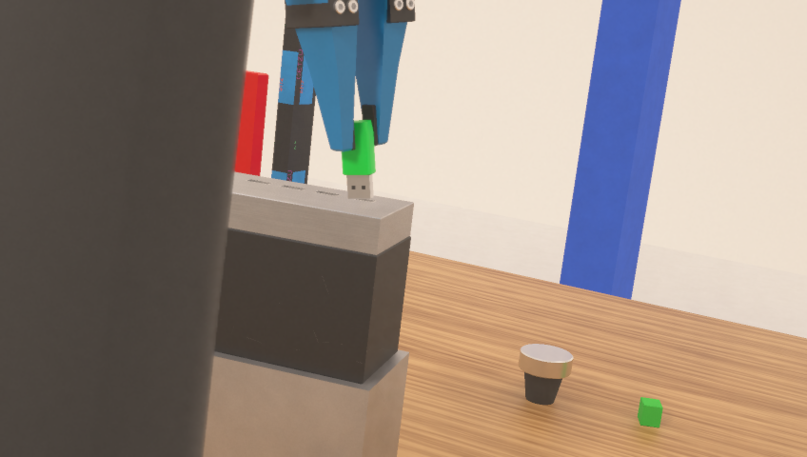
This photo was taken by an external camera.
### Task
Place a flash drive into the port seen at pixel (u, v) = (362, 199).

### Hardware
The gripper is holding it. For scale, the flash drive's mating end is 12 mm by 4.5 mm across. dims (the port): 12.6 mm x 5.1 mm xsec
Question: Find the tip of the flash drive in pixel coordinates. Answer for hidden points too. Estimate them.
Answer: (360, 198)

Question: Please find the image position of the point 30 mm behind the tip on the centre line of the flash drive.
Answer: (357, 137)

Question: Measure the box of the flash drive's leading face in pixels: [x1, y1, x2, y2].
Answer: [347, 197, 373, 199]

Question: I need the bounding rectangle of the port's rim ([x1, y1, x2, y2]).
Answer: [349, 197, 375, 202]

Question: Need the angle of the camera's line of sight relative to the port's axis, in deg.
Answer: 79.6°

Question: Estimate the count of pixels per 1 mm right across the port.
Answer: 1.9

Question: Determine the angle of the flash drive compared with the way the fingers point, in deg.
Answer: 0.0°

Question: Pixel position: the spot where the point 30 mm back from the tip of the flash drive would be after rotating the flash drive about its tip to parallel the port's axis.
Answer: (367, 137)

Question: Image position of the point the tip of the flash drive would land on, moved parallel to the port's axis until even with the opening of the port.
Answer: (359, 214)

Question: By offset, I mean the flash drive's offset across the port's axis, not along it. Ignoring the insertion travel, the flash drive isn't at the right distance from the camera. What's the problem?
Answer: It's too close to the camera.

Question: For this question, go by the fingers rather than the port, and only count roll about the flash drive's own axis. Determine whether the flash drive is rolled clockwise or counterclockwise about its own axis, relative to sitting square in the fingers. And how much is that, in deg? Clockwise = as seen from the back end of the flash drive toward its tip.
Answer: Counterclockwise, 25.7°

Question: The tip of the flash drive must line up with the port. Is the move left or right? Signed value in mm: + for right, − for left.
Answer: 1.0

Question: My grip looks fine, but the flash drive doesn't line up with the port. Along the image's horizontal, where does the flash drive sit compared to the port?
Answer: To the left of it.

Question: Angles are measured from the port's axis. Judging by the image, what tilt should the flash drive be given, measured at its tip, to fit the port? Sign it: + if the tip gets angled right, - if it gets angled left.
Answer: -9.5°

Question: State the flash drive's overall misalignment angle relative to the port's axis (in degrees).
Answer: 9.5°
